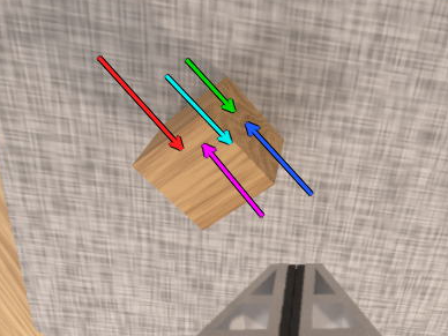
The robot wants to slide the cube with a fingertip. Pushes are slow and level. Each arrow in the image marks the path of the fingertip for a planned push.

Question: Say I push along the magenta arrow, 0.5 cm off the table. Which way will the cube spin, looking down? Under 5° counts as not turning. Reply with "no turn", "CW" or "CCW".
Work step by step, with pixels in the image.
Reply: The push goes from (261, 215) to (204, 145).
In the image, it goes mostly up.
The center of mass is at (215, 151). Projected to the push's height, it's at (223, 135).
The push's line passes left of the center of mass.
Pushing up, left of the center of mass, turns it clockwise.
Answer: CW
